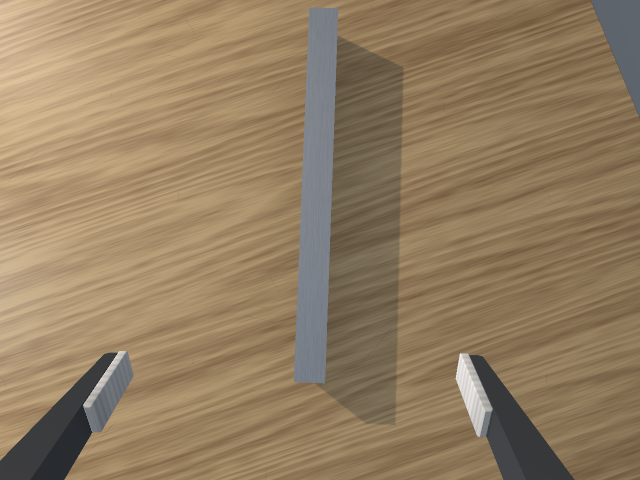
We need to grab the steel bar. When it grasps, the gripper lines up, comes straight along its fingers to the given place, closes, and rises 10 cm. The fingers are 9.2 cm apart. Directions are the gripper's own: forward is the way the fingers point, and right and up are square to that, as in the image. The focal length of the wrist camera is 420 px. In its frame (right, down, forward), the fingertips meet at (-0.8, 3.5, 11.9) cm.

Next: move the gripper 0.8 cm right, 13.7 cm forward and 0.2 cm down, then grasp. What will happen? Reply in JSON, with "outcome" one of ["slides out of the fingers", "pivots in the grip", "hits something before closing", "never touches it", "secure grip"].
{"outcome": "never touches it"}

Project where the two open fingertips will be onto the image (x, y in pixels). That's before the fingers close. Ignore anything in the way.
(245, 202) and (405, 202)
